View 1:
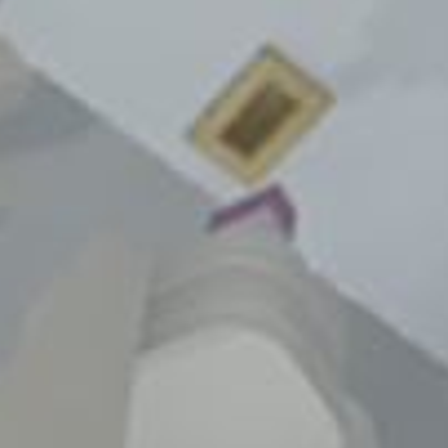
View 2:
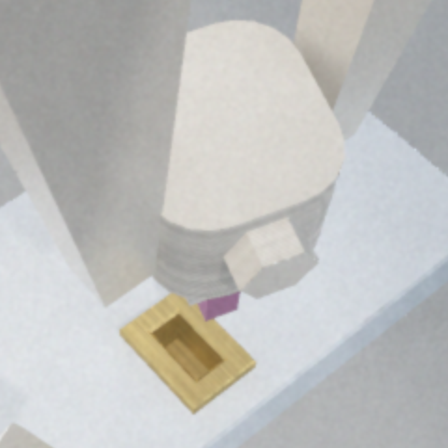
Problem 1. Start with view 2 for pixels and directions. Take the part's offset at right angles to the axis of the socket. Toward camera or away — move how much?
1.2 mm away from the camera.
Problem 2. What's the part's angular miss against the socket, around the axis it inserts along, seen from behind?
17.9 degrees clockwise
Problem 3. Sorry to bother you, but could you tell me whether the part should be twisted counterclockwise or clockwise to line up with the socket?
Counterclockwise
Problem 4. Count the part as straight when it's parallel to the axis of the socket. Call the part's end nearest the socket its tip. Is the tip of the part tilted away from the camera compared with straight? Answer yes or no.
yes
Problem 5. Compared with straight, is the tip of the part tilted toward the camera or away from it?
The tip is tilted 7.0° away from the camera.
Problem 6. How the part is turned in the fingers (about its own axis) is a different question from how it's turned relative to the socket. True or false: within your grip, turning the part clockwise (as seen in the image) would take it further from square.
True
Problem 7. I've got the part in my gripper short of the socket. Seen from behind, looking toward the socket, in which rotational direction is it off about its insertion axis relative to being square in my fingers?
Clockwise
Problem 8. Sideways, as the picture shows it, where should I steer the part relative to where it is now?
Further left
